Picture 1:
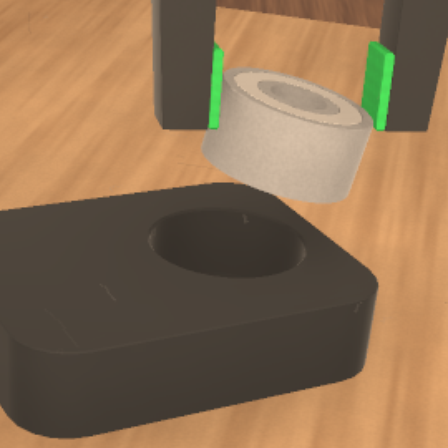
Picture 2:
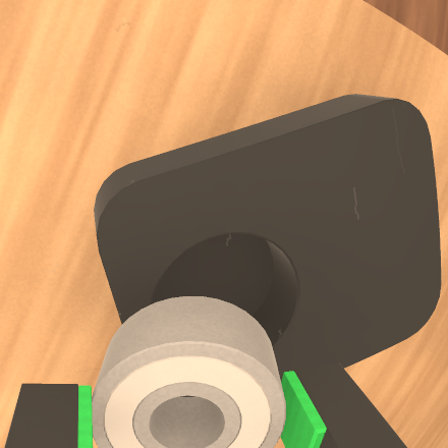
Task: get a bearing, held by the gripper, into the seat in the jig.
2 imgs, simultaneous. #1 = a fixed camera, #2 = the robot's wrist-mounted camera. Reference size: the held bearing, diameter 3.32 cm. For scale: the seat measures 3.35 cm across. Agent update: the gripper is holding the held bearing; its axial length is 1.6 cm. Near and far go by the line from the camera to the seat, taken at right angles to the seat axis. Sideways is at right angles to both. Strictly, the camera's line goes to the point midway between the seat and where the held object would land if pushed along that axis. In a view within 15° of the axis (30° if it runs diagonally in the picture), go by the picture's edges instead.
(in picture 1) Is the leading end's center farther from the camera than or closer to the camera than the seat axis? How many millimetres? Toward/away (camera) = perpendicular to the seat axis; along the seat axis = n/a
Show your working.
Picture 1: leading end at (275,168), seat at (227,241)
Picture 2: leading end at (189,371), seat at (227,307)
Let g be the gap along the axis, d the offset away from picture 1's camera, and s the offset to the right in picture 1
s ≈ 8.6 mm
In picture 1 it looks 16.2 mm out along the axis: 0.91 g + 0.42 d - 0.01 s = 16.2
In picture 2 it looks -12.5 mm across the axis (right is positive): -0.74 d - 0.67 s = -12.5
Solving: g = 13.7 mm, d = 9.1 mm
=> farther, 9.1 mm

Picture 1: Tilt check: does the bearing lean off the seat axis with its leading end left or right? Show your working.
Leading end at (275,168)
10 mm back along its center line: (289,124)
If it were straight, that would be at (280,124)
The difference has a component of 9.4 px right
At about 4.76 px/mm, that's 9.4 / 4.76 = 2.0 mm
Its tail end leans asin(2.0 / 10) = 12° that way, so its leading end points left
=> left

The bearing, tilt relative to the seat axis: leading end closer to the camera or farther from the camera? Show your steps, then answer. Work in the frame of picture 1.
Leading end at (275,168)
10 mm back along its center line: (289,124)
If it were straight, that would be at (280,124)
The difference has a component of 1.1 px farther from the camera
At about 1.66 px/mm, that's 1.1 / 1.66 = 0.7 mm
Its tail end leans asin(0.7 / 10) = 4° that way, so its leading end points closer to the camera
=> closer

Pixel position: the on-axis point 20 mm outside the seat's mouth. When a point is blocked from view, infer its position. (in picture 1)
(236,152)

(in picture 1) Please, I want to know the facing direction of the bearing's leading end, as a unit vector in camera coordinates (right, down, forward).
[-0.28, 0.83, 0.49]

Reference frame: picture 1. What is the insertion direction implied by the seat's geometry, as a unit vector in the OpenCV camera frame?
[-0.08, 0.83, 0.56]

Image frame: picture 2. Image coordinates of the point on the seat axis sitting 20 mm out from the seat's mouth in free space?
(256,355)

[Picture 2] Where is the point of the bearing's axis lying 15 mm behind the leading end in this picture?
(187,420)

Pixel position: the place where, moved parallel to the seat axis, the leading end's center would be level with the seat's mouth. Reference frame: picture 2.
(177,337)

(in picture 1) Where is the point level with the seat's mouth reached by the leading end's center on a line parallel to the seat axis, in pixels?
(268,227)
